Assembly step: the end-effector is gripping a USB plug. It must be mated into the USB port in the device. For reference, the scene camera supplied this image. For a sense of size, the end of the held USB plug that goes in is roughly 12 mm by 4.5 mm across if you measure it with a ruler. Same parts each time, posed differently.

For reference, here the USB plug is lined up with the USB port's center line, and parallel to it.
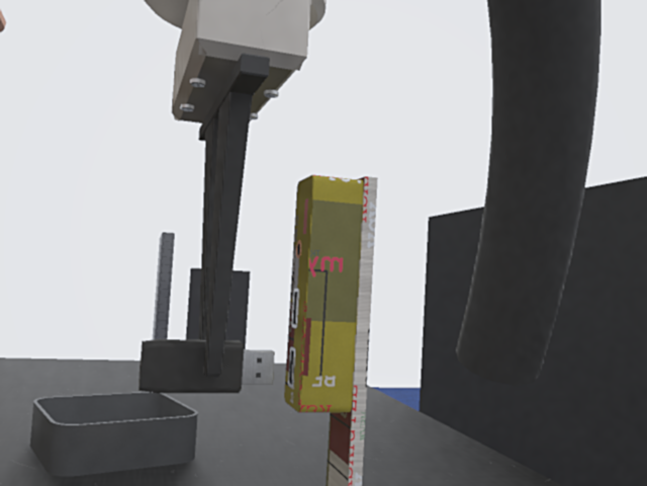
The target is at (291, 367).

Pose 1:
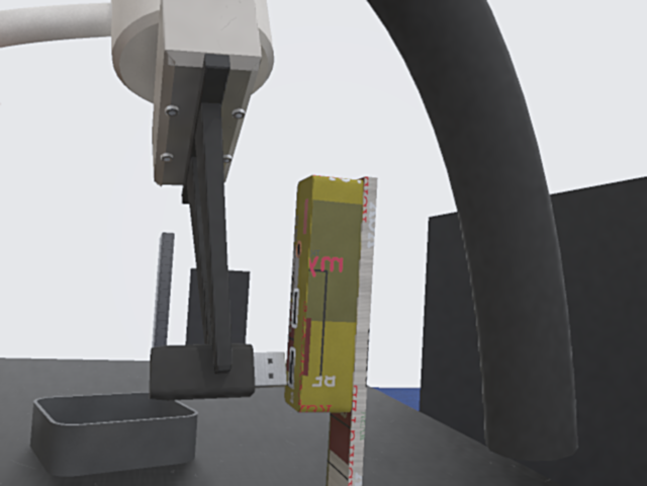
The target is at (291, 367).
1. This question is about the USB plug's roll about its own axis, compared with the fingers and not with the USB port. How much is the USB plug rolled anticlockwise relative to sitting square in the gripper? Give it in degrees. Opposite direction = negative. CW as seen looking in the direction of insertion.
0.0
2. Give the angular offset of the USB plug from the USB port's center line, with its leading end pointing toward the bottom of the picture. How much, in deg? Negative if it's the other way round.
-2.2
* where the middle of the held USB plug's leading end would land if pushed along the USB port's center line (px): (295, 369)

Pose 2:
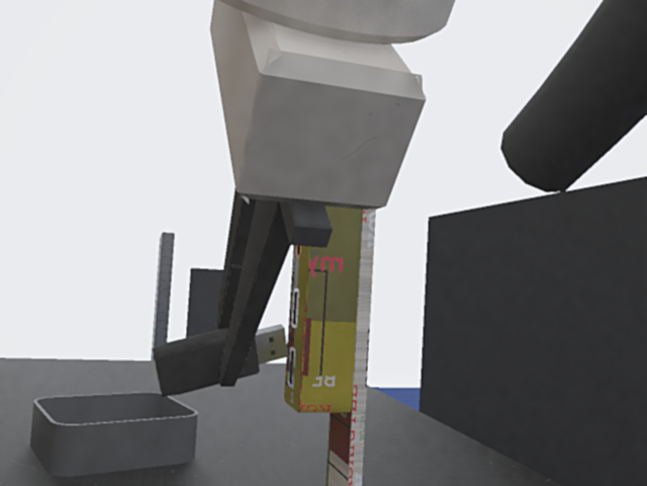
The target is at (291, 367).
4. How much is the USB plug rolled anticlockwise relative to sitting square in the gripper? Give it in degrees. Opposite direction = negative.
24.5
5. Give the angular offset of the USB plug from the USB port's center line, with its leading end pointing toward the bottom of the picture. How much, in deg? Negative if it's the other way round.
-15.1
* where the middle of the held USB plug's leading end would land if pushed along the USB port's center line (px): (293, 340)

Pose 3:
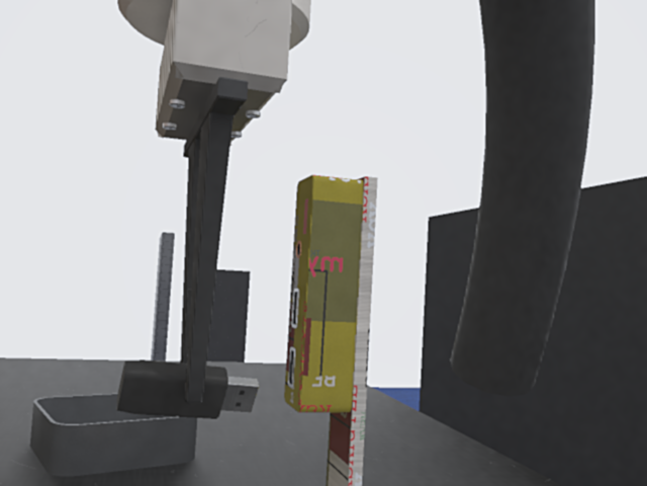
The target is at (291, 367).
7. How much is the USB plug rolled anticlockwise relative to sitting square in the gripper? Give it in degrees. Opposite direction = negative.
-27.2
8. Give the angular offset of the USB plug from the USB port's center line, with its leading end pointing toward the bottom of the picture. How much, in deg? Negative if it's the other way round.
4.4
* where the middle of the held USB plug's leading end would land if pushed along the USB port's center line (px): (290, 395)

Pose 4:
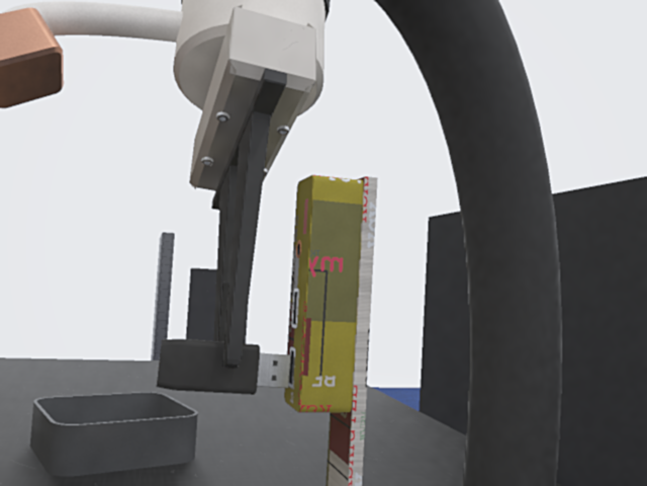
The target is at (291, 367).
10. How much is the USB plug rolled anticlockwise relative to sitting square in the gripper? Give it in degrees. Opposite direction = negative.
-16.6
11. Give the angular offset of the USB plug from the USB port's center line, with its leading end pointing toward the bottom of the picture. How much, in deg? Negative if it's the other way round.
3.0
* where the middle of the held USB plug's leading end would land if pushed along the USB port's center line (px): (291, 371)

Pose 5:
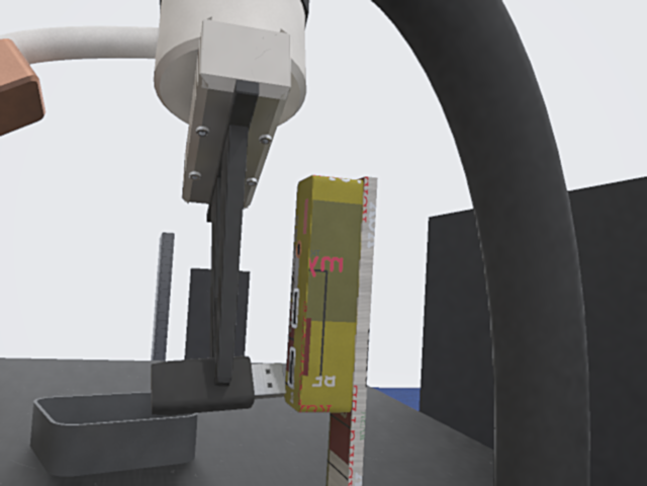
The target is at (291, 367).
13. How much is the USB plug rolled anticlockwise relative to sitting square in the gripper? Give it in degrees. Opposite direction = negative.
8.0
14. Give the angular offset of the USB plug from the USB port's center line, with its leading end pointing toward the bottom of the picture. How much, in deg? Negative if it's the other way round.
-4.3
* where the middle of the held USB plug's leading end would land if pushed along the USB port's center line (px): (291, 379)

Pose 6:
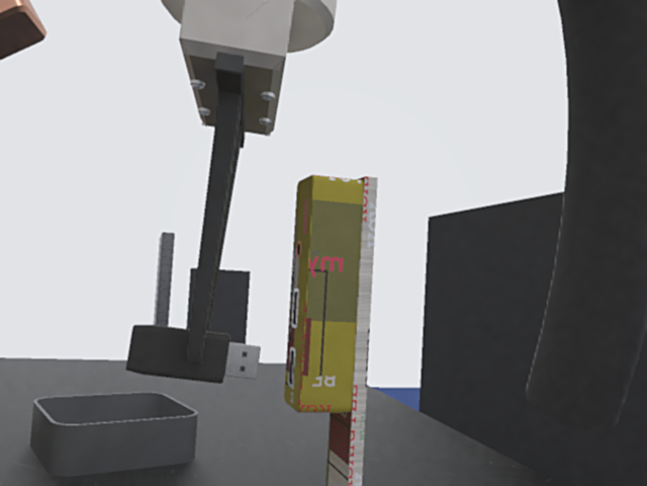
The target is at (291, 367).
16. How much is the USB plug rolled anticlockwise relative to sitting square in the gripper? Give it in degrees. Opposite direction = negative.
0.0
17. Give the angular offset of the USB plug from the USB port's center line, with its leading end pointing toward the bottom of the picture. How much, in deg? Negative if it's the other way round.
6.0
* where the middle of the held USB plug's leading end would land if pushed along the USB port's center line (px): (288, 363)

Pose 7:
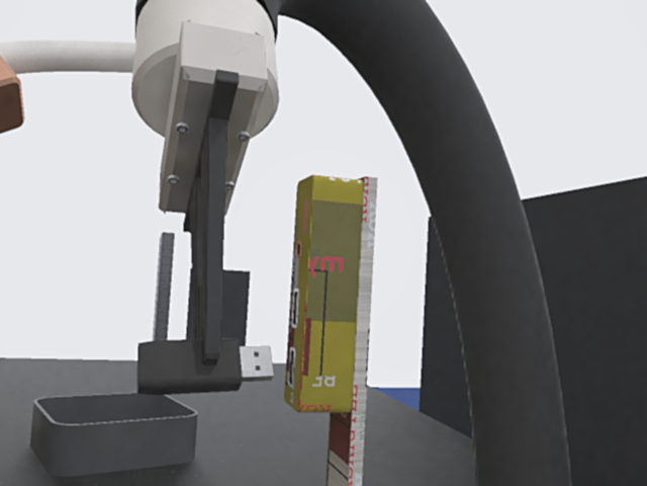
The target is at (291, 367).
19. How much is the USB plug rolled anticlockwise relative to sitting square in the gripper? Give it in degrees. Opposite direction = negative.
1.1
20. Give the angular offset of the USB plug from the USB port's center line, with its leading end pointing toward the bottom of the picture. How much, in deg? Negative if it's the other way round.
-2.9
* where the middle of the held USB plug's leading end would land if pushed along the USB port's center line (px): (292, 363)
